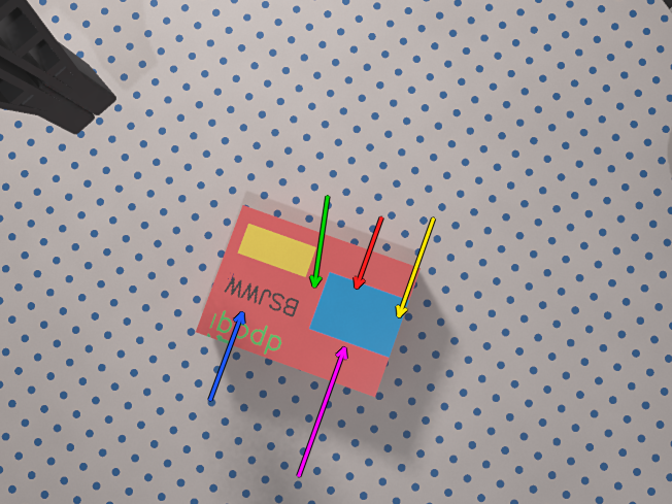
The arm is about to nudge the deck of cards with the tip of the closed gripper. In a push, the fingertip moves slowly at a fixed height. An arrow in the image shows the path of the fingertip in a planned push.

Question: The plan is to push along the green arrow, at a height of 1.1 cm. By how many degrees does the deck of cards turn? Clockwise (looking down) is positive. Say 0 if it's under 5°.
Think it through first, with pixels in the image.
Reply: The push goes from (327, 197) to (314, 285).
In the image, it goes mostly down.
The center of mass is at (311, 299).
The push's line passes through the center of mass.
Pushing down, through the center of mass, slides it with almost no turn.
Answer: 0
